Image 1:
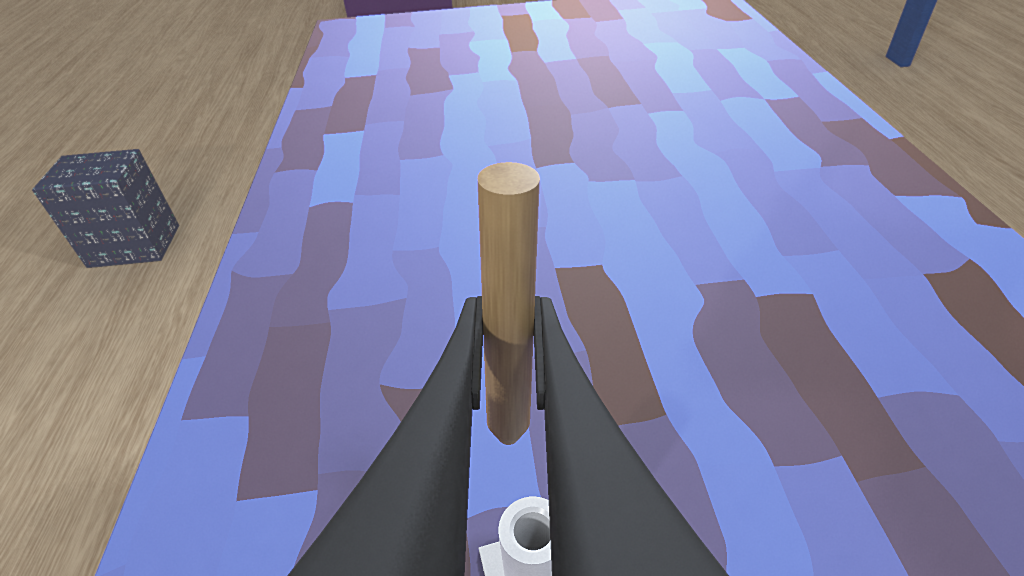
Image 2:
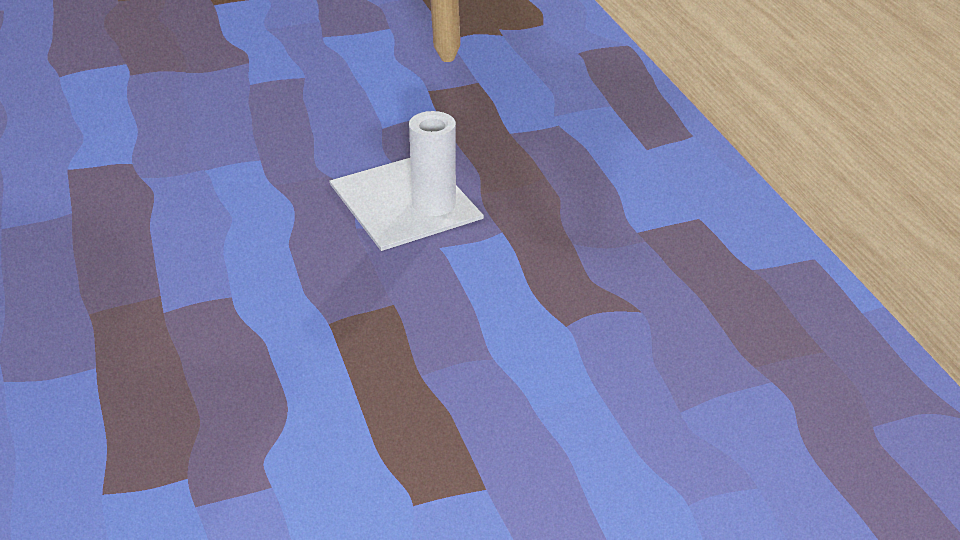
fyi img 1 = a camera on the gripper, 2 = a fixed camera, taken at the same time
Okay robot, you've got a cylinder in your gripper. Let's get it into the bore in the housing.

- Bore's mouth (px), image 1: (533, 528)
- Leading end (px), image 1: (508, 436)
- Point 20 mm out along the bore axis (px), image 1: (531, 499)
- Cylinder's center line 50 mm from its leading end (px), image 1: (508, 313)
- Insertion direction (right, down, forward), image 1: [0.05, 0.73, 0.68]
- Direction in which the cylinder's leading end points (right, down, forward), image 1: [0.00, 0.75, 0.66]
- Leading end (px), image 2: (447, 58)
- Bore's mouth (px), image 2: (432, 123)
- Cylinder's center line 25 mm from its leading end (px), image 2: (445, 10)
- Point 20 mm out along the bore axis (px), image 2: (431, 87)
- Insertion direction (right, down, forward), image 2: [-0.01, 0.78, 0.63]
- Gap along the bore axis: 39.9 mm
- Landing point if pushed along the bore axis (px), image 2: (448, 132)
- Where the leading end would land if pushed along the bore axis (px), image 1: (514, 501)

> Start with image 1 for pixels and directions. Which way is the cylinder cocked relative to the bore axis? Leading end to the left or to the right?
Left

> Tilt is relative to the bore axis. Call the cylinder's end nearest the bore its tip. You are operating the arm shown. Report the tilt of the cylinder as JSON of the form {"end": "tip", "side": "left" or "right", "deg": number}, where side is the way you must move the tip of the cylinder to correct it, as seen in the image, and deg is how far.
{"end": "tip", "side": "right", "deg": 3}

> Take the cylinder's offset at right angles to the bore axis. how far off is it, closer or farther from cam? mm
farther, 10.0 mm

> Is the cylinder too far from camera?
Yes

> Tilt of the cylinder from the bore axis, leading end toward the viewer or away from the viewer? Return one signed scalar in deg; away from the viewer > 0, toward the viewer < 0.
-2

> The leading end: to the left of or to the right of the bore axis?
Left

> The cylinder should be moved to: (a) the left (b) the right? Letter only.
b
